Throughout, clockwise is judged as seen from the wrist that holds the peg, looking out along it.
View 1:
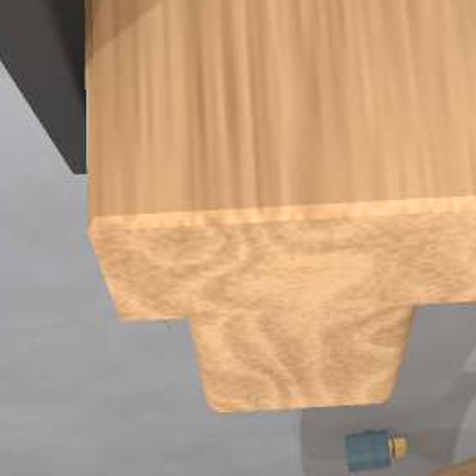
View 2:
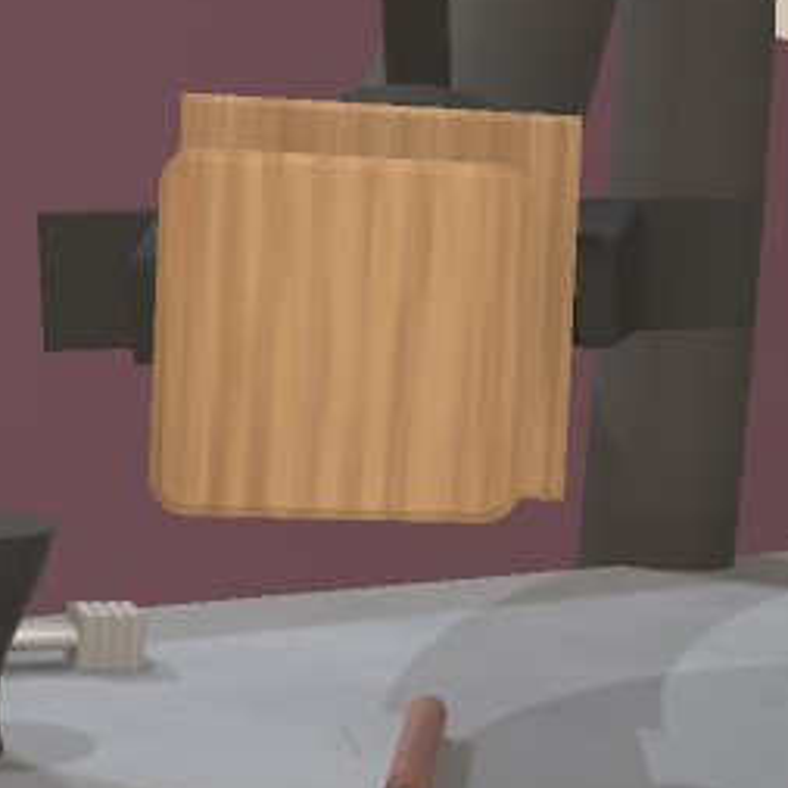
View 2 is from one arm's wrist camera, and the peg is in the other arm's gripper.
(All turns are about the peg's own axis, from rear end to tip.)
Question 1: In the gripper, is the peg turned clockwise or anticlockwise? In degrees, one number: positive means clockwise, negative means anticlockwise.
-4
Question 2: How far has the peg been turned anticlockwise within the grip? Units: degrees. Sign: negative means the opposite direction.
4
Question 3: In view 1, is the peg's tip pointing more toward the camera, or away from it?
away
